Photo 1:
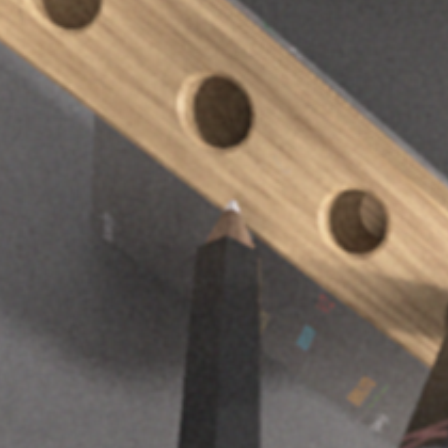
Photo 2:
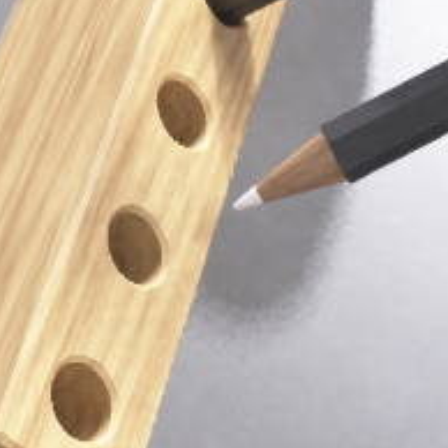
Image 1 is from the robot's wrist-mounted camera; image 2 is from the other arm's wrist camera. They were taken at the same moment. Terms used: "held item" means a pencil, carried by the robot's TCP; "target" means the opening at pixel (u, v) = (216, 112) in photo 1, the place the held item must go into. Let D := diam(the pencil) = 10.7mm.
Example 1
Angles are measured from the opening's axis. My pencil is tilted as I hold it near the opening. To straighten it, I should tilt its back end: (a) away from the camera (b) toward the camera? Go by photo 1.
a
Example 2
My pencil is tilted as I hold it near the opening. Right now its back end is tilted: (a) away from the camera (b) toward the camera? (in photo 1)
b
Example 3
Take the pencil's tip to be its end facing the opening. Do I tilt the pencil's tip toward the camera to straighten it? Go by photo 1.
Yes.
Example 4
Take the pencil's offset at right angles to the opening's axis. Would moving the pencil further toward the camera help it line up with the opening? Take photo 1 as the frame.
No
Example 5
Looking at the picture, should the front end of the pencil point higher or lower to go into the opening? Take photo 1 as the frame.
lower
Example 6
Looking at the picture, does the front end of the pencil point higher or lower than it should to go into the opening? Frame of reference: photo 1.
higher
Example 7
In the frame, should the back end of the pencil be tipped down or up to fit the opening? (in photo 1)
up
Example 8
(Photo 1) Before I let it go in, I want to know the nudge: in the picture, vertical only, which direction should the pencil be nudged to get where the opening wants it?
Up
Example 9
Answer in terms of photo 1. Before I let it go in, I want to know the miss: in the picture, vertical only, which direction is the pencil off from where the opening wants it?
Down
